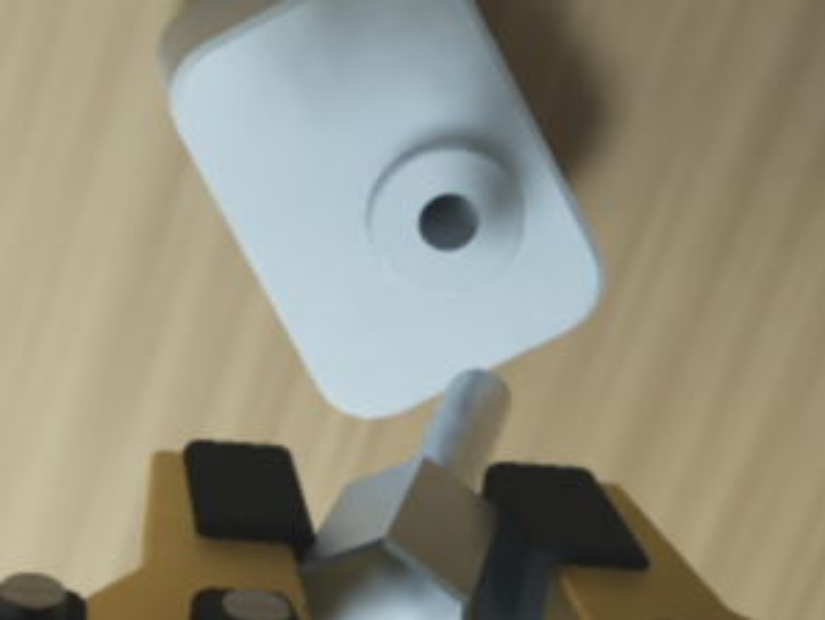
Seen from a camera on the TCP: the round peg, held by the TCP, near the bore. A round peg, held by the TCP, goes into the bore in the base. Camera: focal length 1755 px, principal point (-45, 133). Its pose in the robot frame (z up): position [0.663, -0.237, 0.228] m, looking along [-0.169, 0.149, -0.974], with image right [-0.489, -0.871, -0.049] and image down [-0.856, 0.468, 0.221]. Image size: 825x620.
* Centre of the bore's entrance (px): (448, 222)
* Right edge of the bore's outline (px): (479, 222)
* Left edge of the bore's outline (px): (417, 222)
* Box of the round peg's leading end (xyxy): [445, 368, 512, 431]
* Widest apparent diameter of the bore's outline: 62 px
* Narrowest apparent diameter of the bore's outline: 58 px
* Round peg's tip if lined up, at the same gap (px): (505, 290)
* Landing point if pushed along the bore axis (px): (425, 319)

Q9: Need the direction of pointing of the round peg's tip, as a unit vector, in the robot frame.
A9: [-0.21, -0.28, -0.93]

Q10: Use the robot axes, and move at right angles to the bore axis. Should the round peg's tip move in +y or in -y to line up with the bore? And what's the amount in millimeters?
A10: 7.4 mm -y

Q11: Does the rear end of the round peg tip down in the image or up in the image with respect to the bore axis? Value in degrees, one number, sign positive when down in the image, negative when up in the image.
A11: -3

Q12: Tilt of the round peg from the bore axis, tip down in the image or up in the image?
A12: Down

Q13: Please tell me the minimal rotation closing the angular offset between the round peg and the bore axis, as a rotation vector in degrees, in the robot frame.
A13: [17, -12, 0]

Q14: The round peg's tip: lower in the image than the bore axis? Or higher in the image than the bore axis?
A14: Lower

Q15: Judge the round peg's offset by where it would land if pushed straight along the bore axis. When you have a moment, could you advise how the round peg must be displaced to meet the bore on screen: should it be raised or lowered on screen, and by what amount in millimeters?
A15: Raised, 11.7 mm

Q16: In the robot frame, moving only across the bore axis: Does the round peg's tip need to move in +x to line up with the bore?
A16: Yes

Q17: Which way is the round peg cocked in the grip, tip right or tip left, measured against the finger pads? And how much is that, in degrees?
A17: 21° right

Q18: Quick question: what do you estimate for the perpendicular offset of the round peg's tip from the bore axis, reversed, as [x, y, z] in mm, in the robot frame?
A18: [9.3, -7.4, 0.0]

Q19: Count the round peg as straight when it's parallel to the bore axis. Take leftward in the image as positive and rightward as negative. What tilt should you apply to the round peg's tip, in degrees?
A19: 21°

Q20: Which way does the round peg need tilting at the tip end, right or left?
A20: Left

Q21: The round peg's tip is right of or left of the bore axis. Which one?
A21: Left

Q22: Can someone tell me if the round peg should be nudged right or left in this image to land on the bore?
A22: It should be nudged right.
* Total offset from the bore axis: 11.9 mm
